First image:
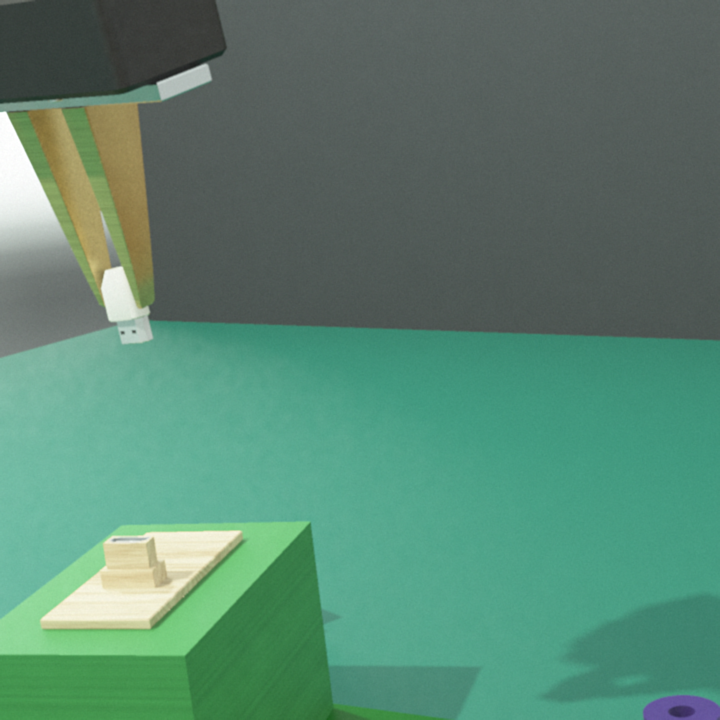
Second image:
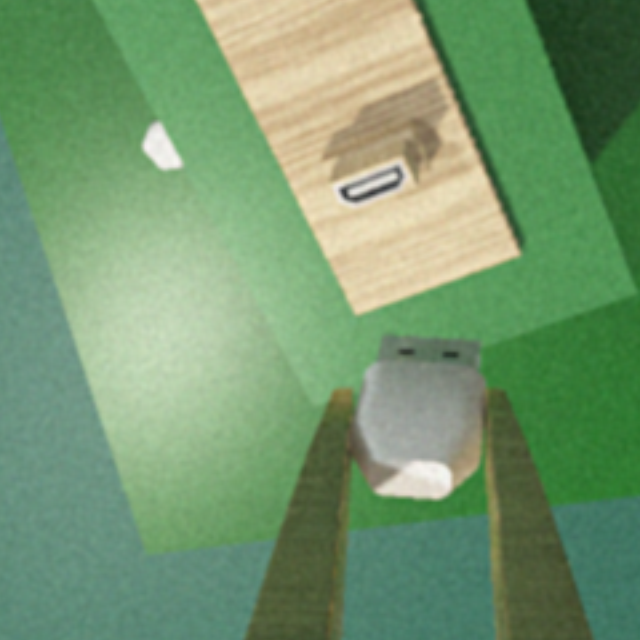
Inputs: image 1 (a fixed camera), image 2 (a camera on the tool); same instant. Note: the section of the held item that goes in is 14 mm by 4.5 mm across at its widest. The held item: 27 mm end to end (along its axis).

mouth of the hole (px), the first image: (128, 539)
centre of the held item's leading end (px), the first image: (135, 342)
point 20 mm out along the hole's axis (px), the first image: (121, 488)
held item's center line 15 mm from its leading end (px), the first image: (125, 301)
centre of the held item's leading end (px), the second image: (431, 349)
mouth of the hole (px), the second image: (372, 186)
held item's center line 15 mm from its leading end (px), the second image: (420, 414)
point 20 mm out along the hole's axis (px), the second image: (366, 225)
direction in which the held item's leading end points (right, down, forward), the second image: [0.11, -0.42, 0.90]
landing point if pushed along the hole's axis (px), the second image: (434, 160)
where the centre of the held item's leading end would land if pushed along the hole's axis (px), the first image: (164, 538)

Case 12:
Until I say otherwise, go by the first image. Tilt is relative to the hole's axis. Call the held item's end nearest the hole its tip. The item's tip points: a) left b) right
b

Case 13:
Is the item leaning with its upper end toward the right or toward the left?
Its upper end is leaning toward the left.

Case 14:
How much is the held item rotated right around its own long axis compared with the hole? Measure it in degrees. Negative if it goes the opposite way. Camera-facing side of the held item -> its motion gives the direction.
-23

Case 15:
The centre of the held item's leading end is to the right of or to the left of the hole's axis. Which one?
right

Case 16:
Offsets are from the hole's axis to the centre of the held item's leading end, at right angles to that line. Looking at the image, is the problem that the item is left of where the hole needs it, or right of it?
It's right of it.

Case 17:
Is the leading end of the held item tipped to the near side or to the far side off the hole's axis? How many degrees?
2° to the near side

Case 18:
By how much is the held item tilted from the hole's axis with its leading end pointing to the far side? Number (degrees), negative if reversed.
-2

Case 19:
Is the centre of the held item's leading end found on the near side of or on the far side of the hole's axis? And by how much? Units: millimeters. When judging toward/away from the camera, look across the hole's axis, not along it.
6.0 mm to the near side

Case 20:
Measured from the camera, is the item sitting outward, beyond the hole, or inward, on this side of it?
Inward

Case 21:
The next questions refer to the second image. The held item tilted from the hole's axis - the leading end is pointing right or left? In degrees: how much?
5° right

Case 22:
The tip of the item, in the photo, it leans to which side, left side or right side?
right

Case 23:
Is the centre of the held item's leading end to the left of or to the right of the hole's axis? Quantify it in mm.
12.5 mm right

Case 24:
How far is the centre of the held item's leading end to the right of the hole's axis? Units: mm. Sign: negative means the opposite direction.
12.5
